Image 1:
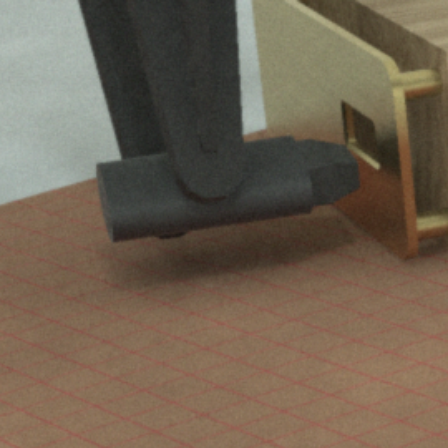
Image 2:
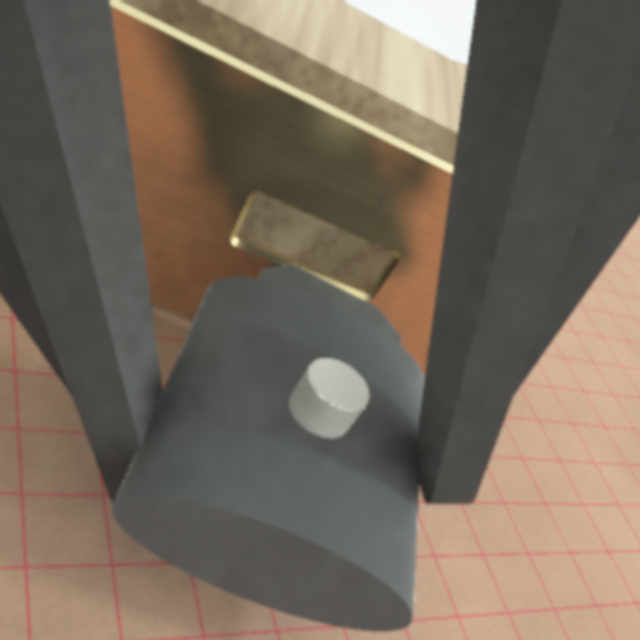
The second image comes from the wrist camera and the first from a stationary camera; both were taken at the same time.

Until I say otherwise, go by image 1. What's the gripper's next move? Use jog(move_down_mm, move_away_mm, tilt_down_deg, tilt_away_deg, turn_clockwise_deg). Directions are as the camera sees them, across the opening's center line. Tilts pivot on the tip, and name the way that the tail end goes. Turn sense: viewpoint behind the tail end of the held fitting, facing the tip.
jog(-5.6, 2.9, 2, -6, 0)
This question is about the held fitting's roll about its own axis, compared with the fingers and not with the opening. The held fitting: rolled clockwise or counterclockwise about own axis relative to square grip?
Clockwise
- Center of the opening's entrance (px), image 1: [359, 133]
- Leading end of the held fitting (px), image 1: [352, 166]
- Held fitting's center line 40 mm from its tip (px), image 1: [137, 197]
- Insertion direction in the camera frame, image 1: [0.97, -0.20, 0.15]
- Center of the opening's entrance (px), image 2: [315, 249]
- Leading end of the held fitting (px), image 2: [327, 298]
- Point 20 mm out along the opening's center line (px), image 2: [309, 344]
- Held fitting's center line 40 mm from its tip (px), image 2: [278, 519]
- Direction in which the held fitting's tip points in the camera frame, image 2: [0.16, -0.70, 0.70]
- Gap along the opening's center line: 3 mm
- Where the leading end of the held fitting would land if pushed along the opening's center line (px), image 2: [328, 285]
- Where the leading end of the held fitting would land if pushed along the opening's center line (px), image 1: [368, 163]
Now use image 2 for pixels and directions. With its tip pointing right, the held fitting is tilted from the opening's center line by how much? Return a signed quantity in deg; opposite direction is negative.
+6
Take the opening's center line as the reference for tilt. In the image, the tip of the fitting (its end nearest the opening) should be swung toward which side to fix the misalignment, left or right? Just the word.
left
